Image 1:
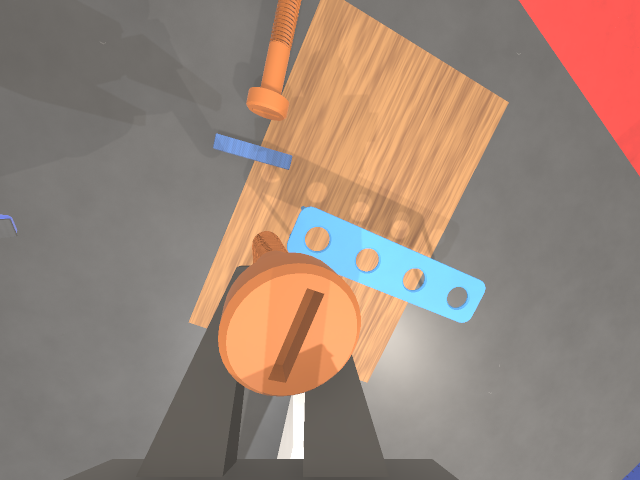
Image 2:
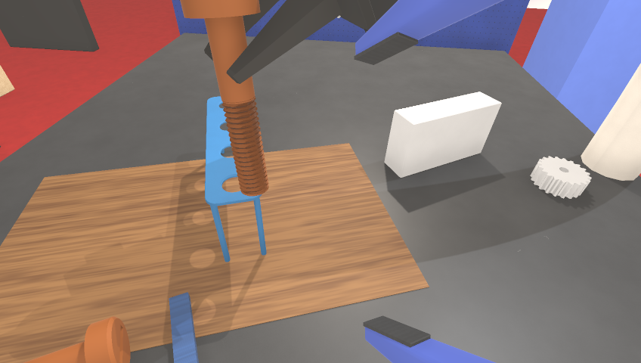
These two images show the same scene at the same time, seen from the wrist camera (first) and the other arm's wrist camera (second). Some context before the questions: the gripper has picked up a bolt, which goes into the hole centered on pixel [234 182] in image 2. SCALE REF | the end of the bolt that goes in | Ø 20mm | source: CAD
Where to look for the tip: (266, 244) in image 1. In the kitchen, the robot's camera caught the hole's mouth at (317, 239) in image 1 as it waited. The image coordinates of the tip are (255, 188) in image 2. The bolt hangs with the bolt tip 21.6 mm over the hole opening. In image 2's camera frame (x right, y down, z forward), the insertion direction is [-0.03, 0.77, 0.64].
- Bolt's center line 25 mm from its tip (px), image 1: (269, 252)
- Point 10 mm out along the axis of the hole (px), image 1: (318, 241)
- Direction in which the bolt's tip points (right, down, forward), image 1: [-0.26, -0.18, 0.95]
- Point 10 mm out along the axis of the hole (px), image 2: (232, 173)
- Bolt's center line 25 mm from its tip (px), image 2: (249, 156)
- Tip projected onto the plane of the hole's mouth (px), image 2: (258, 210)
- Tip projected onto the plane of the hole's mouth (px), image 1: (269, 239)
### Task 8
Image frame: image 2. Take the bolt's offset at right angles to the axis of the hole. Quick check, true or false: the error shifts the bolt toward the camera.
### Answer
True
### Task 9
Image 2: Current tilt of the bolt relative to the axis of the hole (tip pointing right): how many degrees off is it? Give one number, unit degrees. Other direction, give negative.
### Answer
2
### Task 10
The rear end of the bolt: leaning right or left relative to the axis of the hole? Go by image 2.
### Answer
Left
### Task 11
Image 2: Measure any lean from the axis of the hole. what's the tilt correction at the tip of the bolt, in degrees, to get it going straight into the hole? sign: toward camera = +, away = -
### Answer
-9°
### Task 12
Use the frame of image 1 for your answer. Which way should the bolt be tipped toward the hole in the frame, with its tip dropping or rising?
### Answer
dropping
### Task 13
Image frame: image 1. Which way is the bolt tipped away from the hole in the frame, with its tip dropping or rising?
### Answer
rising
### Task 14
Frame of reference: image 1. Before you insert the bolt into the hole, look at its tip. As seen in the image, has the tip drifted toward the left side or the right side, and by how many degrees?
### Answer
The left side, 9 degrees
